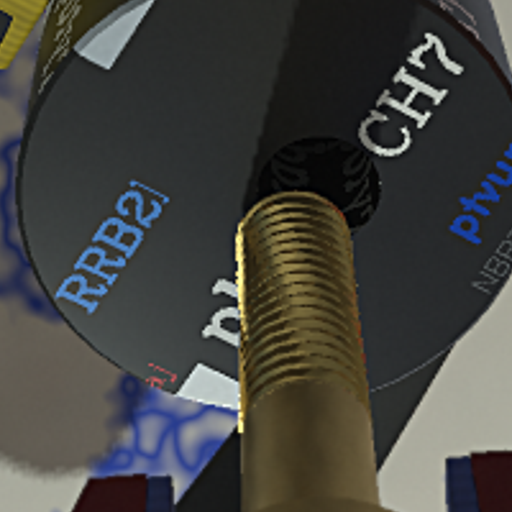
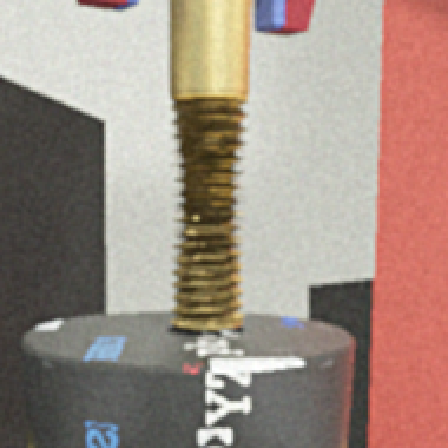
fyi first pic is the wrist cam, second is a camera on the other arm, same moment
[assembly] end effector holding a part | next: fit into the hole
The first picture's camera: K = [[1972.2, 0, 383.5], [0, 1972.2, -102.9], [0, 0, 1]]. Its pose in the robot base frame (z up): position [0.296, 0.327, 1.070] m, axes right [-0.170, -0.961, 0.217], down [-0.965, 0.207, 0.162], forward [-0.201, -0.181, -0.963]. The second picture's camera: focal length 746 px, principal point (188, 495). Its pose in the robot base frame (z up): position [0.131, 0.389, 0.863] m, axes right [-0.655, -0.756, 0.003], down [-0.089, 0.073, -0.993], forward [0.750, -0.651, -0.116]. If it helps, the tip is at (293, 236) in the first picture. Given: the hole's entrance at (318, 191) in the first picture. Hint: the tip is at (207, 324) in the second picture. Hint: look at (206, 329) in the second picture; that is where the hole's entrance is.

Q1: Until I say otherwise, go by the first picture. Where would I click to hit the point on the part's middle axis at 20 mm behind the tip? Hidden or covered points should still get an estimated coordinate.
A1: (301, 349)
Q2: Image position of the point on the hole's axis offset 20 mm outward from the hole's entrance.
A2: (328, 300)
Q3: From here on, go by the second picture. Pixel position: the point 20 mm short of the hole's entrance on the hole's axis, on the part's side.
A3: (207, 202)
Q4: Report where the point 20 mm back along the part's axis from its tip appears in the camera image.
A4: (208, 191)
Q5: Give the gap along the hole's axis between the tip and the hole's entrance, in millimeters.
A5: 1.6
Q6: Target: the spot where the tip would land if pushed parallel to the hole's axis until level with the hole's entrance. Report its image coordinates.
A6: (207, 335)
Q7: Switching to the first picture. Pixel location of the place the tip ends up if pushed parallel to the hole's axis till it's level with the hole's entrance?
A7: (293, 227)
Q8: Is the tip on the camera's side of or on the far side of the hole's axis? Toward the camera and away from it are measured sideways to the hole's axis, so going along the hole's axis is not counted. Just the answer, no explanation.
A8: Far side
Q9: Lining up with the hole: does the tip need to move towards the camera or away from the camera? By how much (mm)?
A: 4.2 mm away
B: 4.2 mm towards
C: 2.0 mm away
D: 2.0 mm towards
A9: B
